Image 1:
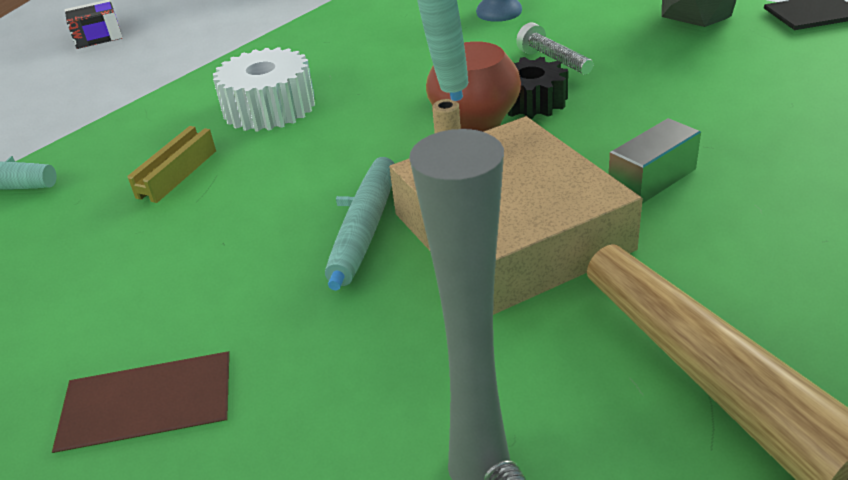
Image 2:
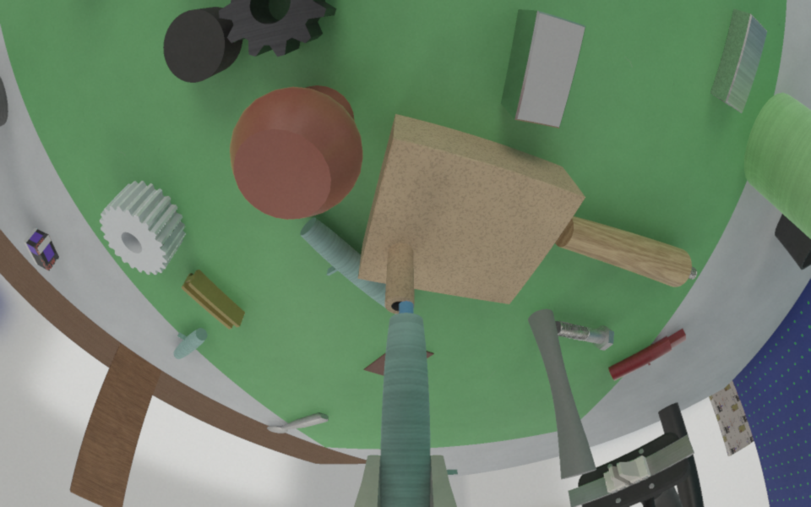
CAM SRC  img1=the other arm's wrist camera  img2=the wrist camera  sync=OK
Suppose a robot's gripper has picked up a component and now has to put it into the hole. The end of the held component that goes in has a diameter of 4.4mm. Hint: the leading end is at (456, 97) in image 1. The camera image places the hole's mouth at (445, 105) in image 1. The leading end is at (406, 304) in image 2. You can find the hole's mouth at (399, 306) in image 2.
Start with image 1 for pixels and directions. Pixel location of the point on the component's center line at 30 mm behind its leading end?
(441, 21)
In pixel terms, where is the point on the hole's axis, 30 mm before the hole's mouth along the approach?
(439, 23)
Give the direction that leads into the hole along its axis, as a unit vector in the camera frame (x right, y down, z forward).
[0.09, 0.79, 0.61]
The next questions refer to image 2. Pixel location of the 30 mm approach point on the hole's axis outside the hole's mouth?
(398, 396)
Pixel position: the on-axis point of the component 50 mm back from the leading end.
(405, 477)
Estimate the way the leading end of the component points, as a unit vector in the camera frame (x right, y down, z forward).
[0.01, -0.79, 0.62]
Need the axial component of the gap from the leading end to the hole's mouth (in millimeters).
2.0 mm
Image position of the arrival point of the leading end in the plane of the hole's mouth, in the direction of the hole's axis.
(406, 299)
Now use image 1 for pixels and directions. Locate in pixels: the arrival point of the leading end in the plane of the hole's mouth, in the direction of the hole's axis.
(457, 102)
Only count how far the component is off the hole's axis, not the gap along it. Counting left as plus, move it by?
4.2 mm
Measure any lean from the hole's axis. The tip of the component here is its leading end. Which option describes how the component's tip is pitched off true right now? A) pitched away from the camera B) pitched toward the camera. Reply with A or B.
A
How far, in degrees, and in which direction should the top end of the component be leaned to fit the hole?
6° to the right
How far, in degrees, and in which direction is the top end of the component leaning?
6° to the left
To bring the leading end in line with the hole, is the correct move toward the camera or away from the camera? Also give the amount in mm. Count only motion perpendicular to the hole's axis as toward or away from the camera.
toward, 1.0 mm
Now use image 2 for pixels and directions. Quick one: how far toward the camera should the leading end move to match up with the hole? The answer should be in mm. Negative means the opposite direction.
-3.8
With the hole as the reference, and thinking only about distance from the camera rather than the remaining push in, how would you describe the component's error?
Closer to the camera than the target
